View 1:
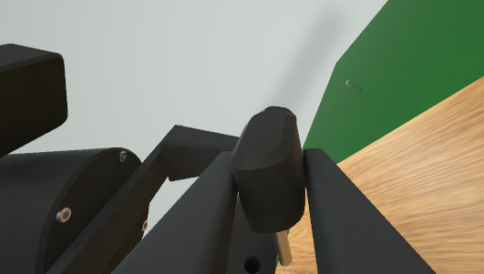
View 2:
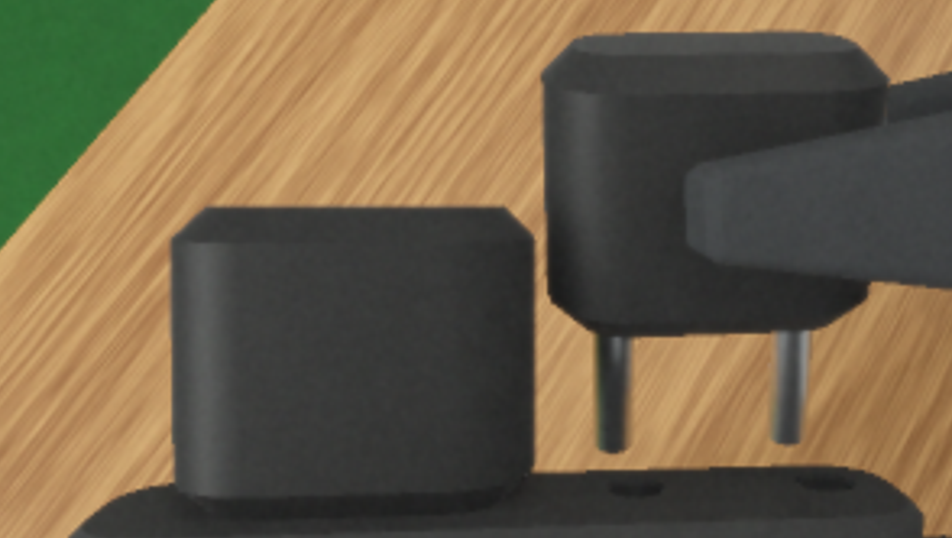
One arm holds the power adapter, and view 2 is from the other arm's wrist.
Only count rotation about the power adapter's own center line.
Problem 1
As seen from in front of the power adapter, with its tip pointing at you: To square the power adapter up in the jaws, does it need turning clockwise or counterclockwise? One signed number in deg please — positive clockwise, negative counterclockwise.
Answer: +8
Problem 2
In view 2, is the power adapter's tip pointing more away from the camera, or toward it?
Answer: away
